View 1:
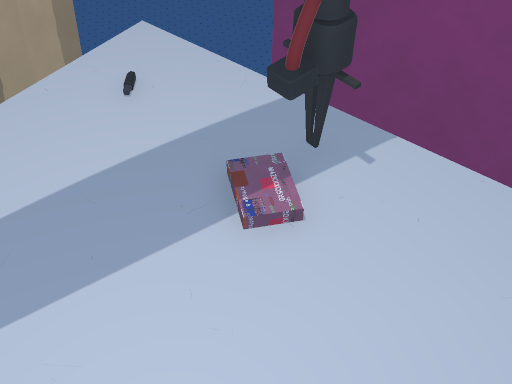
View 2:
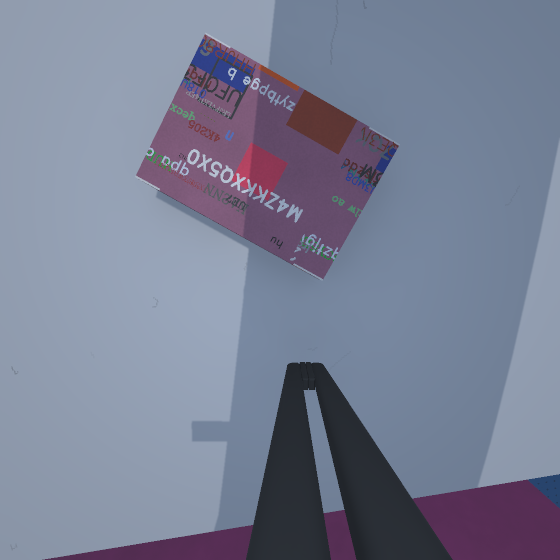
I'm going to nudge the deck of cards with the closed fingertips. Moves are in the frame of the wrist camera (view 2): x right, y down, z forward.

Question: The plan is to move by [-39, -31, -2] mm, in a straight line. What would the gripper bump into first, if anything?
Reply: Nothing

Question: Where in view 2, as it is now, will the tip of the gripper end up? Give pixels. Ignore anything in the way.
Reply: [219, 299]
